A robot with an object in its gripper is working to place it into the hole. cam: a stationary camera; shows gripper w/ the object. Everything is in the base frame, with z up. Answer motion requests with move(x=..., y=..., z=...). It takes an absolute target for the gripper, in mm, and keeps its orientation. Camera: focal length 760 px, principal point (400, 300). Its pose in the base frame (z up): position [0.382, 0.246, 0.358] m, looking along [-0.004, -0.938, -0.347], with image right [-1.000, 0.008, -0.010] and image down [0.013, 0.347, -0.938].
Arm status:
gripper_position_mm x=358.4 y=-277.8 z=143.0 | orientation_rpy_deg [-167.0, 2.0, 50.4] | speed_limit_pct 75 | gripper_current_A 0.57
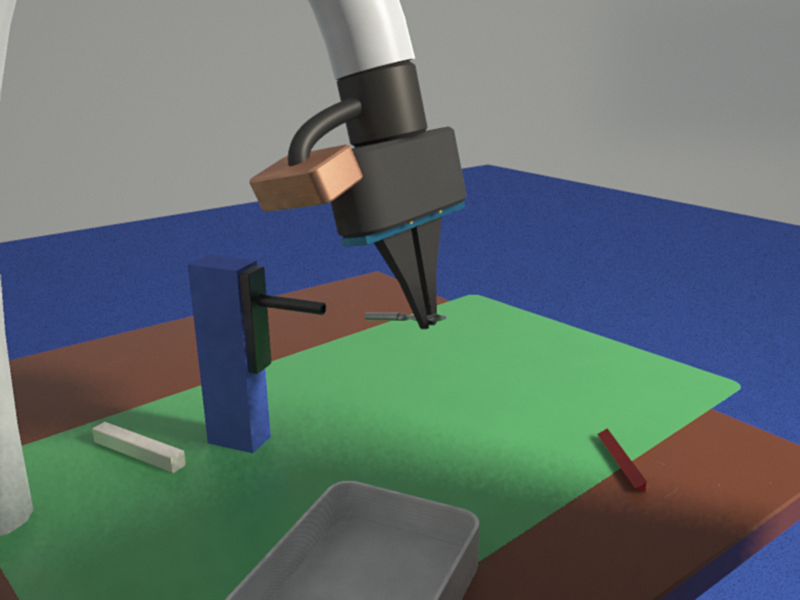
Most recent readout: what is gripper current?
0.57 A
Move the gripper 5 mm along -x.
move(x=353.4, y=-277.8, z=143.0)
